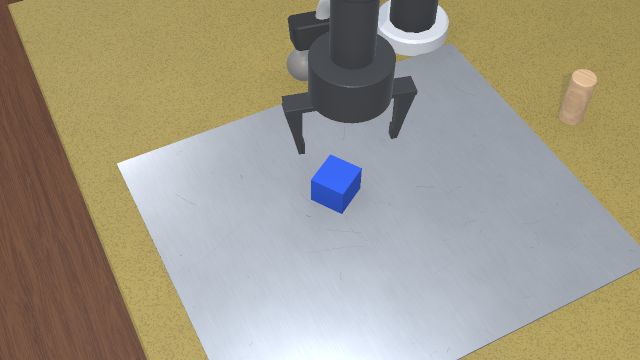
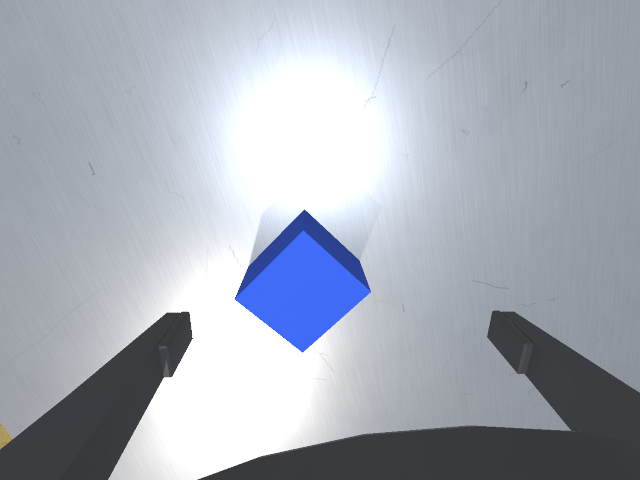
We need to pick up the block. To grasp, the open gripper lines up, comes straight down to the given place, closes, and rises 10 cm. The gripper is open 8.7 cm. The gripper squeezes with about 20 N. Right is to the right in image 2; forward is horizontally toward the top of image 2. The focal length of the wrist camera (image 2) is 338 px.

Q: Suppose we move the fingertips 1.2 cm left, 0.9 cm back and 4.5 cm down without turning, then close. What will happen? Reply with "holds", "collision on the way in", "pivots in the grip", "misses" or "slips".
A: holds

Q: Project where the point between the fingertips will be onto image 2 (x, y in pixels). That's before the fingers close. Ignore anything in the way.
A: [302, 283]

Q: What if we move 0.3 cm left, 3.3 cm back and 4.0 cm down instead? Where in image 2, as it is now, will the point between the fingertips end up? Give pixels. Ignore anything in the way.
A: [325, 338]
